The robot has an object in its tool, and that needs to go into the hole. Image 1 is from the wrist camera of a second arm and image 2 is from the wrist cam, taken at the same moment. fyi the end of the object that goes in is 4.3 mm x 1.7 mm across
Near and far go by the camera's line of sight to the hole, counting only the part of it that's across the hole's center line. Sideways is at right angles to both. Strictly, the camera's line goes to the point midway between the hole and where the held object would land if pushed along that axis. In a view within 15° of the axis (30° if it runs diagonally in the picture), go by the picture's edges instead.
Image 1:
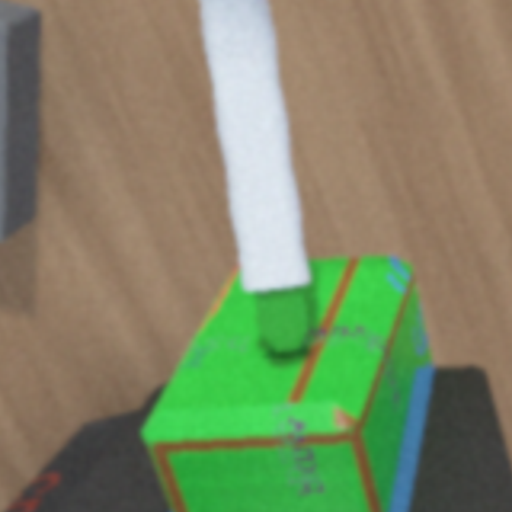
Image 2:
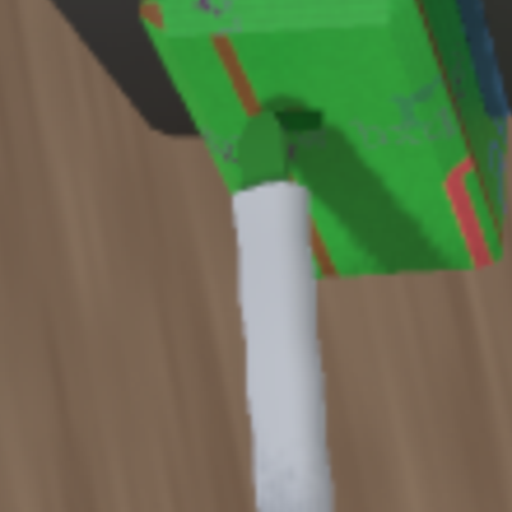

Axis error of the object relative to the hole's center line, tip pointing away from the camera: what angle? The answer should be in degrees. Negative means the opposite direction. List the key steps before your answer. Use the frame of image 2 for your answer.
If it were straight, the object would be seen about 48° from end-on
It's seen about 67° from end-on
Its rear end leans 67 - 48 = 19° further from the camera, so its tip points nearer to the camera
Final answer: -19
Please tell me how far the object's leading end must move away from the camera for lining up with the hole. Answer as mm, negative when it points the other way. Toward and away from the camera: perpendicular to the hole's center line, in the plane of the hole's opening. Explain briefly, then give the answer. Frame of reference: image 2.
Image 2: tip at (264, 114), hole at (295, 120)
Image 1: tip at (286, 349), hole at (287, 351)
Let g be the gap along the axis, d the offset away from image 2's camera, and s the offset to the right in image 2
s ≈ -2.2 mm
In image 2 it looks 0.0 mm out along the axis: 0.74 g + 0.68 d + 0.01 s = 0.0
In image 1 it looks 0.0 mm across the axis (right is positive): 0.7 d - 0.72 s = 0.0
Solving: g = 2.1 mm, d = -2.3 mm
Final answer: 2.3
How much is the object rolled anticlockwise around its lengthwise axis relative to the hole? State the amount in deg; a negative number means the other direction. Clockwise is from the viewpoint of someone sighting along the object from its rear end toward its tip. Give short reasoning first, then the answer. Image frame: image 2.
Across its tip, its midline runs from (254, 117) to (274, 111)
Matched to the hole, that would run from (250, 115) to (277, 113)
So it's rolled about 25° anticlockwise
Final answer: 25
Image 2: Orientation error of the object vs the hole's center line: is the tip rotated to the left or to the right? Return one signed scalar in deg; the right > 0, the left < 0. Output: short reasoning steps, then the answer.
Tip at (264, 114)
20 mm back along its center line: (285, 381)
If it were straight, that would be at (243, 333)
The difference has a component of 46.6 px to the right
At about 14.96 px/mm, that's 46.6 / 14.96 = 3.1 mm
Its rear end leans asin(3.1 / 20) = 9° that way, so its tip points to the left
Final answer: -9
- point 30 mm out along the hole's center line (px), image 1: (202, 52)
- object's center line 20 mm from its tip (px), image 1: (254, 131)
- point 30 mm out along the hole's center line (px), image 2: (266, 450)
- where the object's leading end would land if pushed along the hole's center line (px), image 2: (266, 92)
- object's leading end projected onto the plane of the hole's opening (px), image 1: (292, 368)
